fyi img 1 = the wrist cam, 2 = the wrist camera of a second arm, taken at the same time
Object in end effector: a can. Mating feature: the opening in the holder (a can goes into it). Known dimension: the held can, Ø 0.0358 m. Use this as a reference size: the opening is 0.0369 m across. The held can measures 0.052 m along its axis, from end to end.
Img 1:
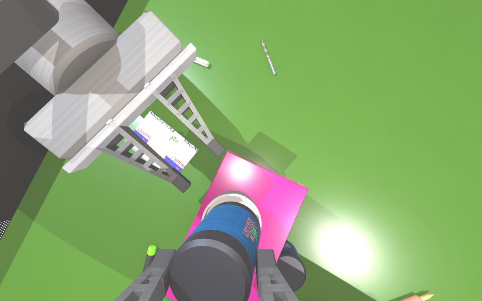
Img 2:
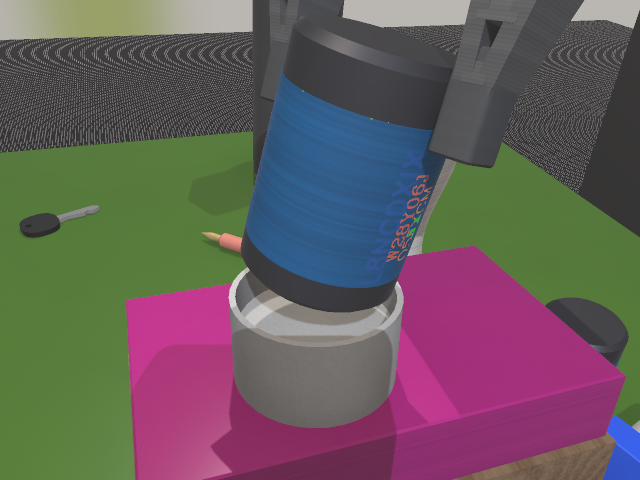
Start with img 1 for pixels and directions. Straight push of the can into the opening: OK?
Not yet. Swing the can's rear end 9.7° right and 10.2° up in the image, pivoting on its leading end. Shift the can 1.2 mm left and 1.0 mm up in the image. Then guide it straight in.
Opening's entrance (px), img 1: (231, 224)
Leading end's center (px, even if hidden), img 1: (232, 227)
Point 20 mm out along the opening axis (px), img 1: (229, 232)
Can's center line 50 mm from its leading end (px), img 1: (208, 280)
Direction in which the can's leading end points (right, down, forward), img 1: [0.17, -0.09, 0.98]
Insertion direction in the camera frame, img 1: [0.00, 0.09, 1.00]
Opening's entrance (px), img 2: (316, 291)
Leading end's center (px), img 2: (316, 268)
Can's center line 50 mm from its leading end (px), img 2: (385, 49)
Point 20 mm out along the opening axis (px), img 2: (317, 213)
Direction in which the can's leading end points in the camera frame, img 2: [-0.26, 0.85, 0.46]
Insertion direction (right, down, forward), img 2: [-0.02, 0.88, 0.48]
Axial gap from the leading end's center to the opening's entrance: 5.2 mm
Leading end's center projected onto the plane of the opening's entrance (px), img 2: (316, 287)
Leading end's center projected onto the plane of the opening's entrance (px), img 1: (233, 225)

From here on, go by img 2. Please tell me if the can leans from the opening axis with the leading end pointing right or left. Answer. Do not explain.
Left

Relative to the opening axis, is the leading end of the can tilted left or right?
Left
